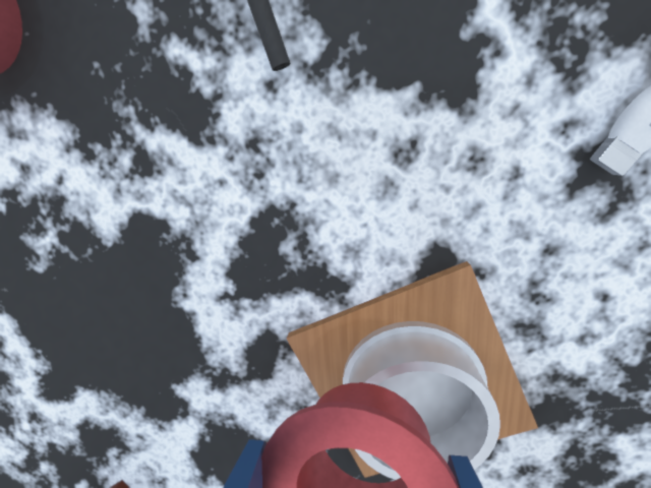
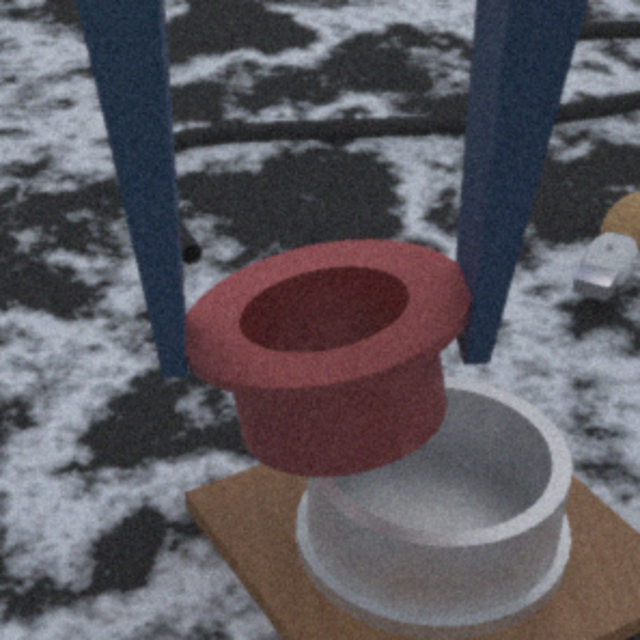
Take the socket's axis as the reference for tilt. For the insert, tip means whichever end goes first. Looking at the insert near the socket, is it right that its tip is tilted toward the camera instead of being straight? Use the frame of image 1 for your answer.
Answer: No
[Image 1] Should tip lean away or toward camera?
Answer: toward
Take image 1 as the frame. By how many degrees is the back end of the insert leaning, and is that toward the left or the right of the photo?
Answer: 9°, toward the left.
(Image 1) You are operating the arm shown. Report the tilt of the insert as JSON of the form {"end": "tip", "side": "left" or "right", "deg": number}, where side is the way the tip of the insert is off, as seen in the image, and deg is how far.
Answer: {"end": "tip", "side": "right", "deg": 9}
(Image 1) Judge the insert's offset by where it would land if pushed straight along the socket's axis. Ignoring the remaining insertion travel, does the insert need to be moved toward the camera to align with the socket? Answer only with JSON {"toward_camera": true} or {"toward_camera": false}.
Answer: {"toward_camera": false}
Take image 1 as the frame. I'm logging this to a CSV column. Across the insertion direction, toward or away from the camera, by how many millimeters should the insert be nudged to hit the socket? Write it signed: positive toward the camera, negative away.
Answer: -4.0
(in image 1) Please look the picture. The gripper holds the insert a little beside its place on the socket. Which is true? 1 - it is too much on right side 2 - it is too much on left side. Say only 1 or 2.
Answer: 2
